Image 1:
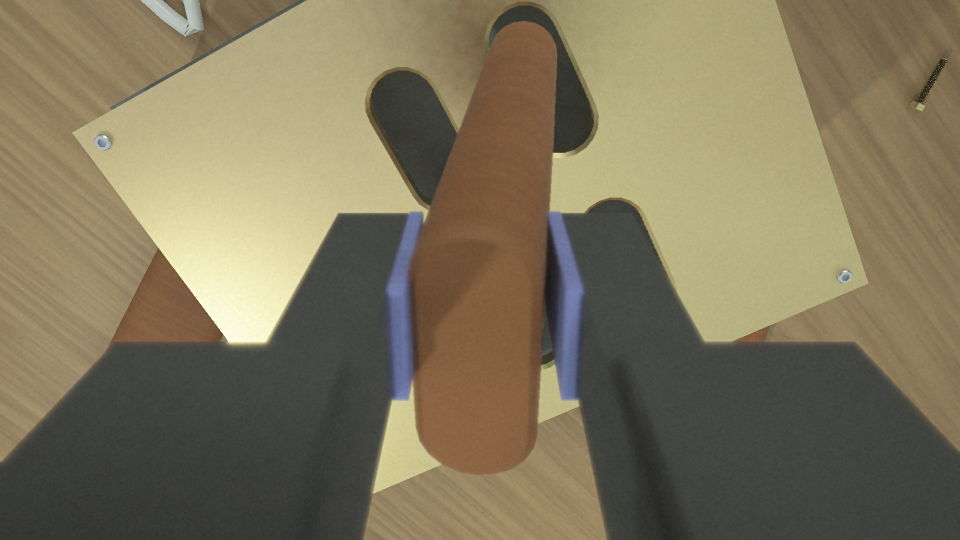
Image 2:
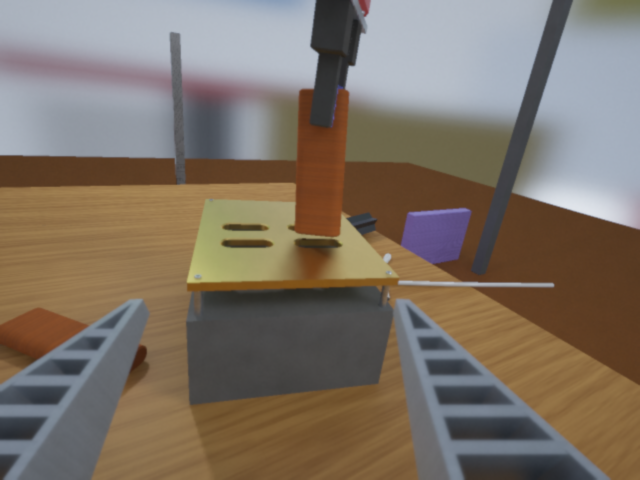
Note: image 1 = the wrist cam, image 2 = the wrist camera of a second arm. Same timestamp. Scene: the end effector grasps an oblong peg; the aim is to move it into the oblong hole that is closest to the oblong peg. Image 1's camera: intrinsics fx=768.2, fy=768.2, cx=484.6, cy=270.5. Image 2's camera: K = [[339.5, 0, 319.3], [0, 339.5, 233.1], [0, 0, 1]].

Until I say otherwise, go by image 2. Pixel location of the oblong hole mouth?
[318, 242]
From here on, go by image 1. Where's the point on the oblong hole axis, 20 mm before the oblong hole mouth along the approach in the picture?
[550, 100]
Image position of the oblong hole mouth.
[542, 83]
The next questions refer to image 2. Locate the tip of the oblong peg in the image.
[317, 233]
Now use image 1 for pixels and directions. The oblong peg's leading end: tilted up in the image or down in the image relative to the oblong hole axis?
up
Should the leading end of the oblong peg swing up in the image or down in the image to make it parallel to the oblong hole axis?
down
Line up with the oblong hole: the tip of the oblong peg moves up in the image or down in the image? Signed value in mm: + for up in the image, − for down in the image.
3
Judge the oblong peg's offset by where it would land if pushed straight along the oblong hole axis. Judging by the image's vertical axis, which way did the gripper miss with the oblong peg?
Down
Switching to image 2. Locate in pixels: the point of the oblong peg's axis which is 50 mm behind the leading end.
[320, 170]
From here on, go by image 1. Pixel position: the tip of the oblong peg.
[522, 99]
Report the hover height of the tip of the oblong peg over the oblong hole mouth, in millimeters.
5 mm
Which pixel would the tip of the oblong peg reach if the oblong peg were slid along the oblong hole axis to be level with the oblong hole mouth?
[521, 94]
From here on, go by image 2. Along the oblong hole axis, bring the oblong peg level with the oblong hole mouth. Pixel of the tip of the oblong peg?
[316, 240]
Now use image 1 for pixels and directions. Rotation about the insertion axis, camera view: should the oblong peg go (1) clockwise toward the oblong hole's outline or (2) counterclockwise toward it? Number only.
2
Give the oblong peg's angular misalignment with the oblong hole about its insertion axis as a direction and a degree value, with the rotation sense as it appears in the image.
clockwise 27 deg
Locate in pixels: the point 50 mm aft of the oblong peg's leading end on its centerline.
[507, 181]
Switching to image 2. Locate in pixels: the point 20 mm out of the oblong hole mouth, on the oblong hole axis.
[321, 219]
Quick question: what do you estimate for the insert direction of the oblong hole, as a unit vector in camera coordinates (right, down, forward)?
[-0.11, 0.93, 0.36]
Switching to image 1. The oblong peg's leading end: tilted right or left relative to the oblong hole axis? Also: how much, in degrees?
right, 7°
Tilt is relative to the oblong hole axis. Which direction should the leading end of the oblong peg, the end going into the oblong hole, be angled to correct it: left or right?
left
